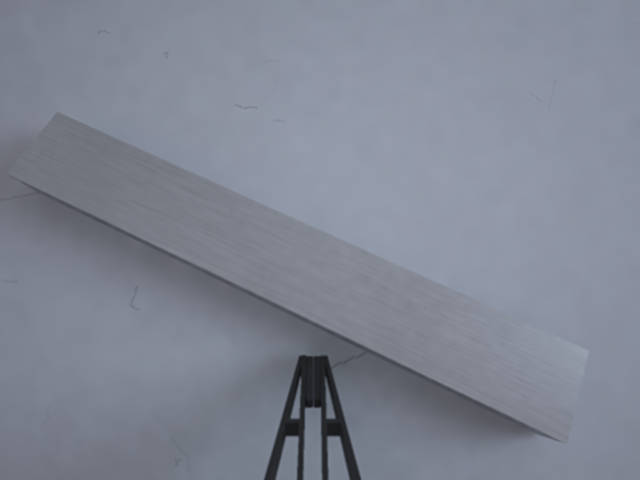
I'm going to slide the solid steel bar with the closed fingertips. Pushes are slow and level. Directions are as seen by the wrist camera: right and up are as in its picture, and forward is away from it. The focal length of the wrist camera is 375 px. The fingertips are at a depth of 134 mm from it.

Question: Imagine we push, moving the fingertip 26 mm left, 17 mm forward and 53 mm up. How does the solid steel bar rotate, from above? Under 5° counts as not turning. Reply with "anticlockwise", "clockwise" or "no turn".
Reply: no turn

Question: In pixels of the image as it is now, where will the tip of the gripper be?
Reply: (250, 215)

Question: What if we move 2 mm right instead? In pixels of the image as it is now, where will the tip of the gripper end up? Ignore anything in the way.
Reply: (318, 359)
